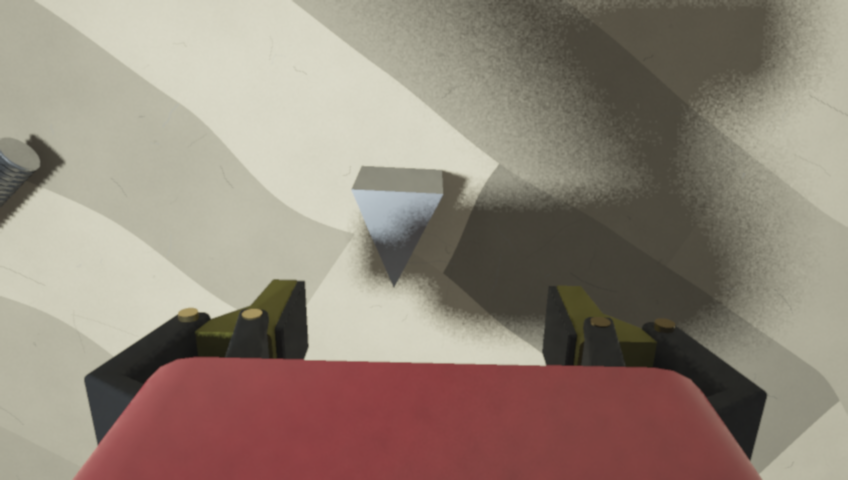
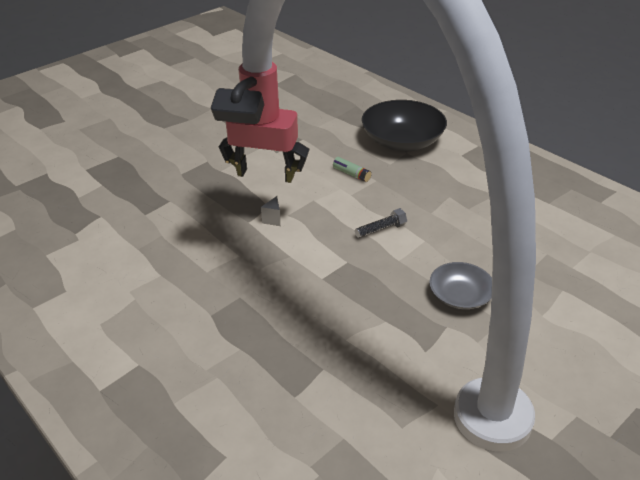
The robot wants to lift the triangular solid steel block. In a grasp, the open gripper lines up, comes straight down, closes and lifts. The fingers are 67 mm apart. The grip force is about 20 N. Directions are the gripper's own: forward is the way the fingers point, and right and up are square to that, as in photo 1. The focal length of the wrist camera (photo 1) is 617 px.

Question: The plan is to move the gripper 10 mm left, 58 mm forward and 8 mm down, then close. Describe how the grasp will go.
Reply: It's held firmly, and lifts cleanly.
